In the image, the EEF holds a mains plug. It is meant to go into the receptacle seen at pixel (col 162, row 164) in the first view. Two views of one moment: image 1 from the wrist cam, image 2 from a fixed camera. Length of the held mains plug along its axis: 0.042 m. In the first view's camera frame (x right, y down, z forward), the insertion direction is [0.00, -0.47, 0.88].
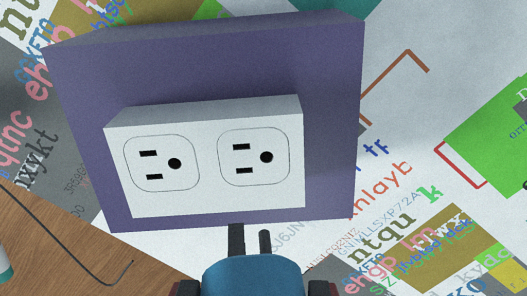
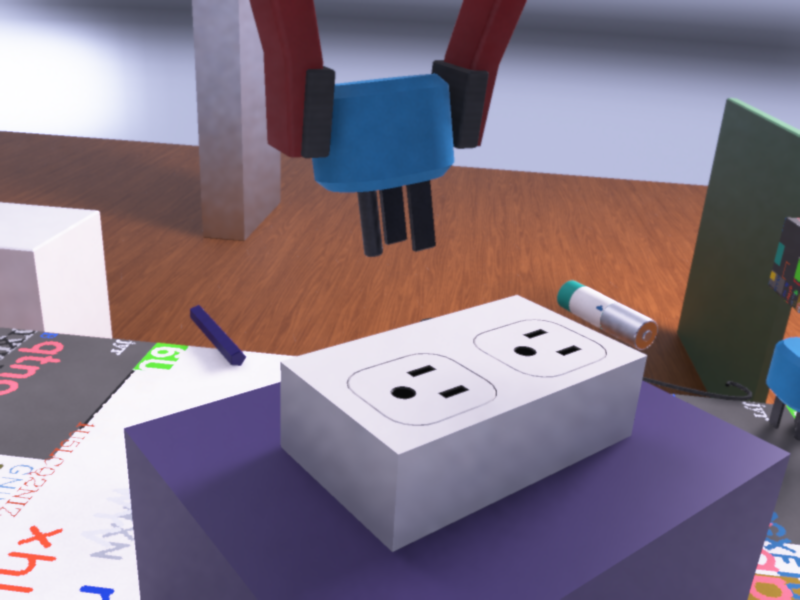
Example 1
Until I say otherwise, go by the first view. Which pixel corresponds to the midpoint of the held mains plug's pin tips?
(249, 232)

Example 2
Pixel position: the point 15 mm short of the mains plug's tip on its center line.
(251, 265)

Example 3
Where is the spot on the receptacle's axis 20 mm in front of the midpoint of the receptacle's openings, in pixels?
(149, 189)

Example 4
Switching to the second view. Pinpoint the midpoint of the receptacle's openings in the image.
(539, 346)

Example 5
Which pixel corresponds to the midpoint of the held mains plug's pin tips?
(393, 250)

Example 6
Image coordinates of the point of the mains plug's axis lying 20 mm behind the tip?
(385, 171)

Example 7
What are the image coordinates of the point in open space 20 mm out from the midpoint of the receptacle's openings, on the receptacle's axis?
(548, 280)

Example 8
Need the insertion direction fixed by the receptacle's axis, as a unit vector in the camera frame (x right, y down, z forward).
[-0.05, 0.92, 0.39]

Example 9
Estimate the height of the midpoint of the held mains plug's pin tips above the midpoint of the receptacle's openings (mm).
30.1

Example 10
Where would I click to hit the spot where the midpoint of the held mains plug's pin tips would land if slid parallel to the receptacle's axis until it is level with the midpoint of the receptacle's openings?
(387, 355)

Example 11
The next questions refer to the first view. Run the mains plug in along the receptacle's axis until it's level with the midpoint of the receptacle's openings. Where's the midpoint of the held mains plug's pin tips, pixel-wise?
(251, 190)

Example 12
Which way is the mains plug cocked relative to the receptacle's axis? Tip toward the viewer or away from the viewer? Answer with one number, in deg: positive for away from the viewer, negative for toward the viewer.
-7.9

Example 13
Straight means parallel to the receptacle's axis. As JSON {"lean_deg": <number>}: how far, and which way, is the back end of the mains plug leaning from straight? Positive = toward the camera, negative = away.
{"lean_deg": -7.9}

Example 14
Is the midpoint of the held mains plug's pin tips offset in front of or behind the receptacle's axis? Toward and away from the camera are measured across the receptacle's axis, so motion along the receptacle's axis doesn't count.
behind

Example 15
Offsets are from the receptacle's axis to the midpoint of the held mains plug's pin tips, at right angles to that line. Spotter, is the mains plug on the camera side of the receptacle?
No

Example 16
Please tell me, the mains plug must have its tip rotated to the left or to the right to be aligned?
To the right.

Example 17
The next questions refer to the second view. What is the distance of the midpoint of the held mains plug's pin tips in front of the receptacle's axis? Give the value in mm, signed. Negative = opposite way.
+15.6

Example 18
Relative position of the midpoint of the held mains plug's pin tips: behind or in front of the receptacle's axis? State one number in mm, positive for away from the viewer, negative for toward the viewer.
-15.6

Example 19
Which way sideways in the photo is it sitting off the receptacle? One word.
left

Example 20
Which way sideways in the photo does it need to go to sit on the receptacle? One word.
right
